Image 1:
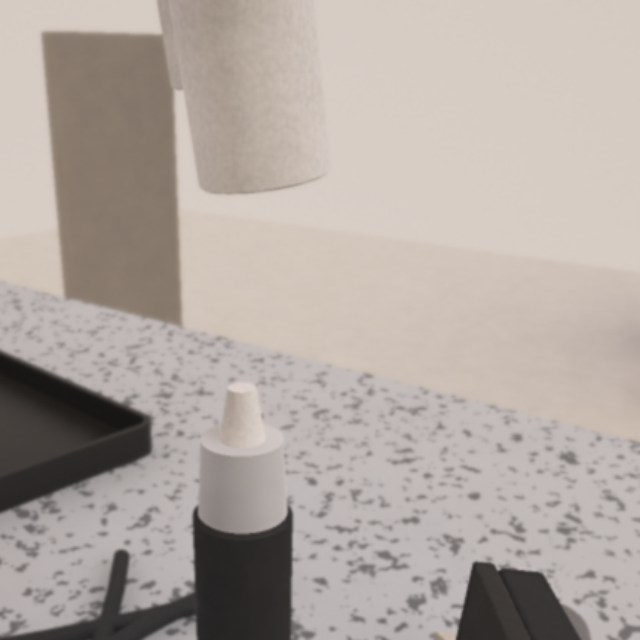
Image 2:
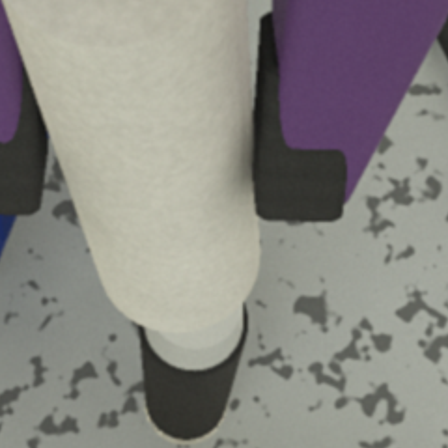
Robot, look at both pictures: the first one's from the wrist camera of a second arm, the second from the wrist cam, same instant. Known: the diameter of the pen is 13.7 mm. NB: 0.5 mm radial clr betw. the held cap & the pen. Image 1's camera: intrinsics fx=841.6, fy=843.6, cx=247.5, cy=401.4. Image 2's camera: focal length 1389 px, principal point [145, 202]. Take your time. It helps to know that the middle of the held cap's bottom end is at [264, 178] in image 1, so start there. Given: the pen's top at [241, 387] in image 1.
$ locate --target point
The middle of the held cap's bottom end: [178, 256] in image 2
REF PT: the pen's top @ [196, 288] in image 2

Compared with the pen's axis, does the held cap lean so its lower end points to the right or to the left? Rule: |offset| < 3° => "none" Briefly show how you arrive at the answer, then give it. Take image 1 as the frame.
Lower end at [264, 178]
10 mm back along its center line: [254, 96]
If it were straight, that would be at [264, 95]
The difference has a component of 10.7 px to the left
At about 8.13 px/mm, that's 10.7 / 8.13 = 1.3 mm
Its tail end leans asin(1.3 / 10) = 7° that way, so its lower end points to the right
Final answer: Right

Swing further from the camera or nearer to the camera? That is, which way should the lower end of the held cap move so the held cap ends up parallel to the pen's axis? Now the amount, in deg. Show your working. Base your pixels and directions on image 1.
If it were straight, the held cap would be seen about 83° from end-on
It's seen about 79° from end-on
Its tail end leans 83 - 79 = 4° nearer to the camera, so its lower end points further from the camera
Final answer: Nearer, 4°

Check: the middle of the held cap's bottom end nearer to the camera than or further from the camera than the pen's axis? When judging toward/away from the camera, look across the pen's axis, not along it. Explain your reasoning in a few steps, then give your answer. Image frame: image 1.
Image 1: lower end at [264, 178], pen at [241, 387]
Image 2: lower end at [178, 256], pen at [196, 288]
Let g be the gap along the axis, d the offset away from image 1's camera, and s the offset to the right in image 1
s ≈ 3.2 mm
In image 1 it looks 26.6 mm out along the axis: 0.93 g + 0.36 d - 0.01 s = 26.6
In image 2 it looks -2.2 mm across the axis (right is positive): 0.98 d + 0.2 s = -2.2
Solving: g = 29.8 mm, d = -2.9 mm
Final answer: Nearer
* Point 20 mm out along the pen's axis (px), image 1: [240, 248]
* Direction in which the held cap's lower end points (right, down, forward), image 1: [0.14, 0.89, 0.43]
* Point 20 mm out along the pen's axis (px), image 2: [200, 247]
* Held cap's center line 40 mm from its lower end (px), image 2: [141, 68]
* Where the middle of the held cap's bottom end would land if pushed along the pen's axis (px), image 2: [176, 315]
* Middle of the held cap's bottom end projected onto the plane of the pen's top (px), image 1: [264, 394]

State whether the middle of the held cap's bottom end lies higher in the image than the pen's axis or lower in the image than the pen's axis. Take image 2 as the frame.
Lower

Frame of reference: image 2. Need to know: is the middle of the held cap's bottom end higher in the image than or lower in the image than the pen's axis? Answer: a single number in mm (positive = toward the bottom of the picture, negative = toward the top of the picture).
3.5
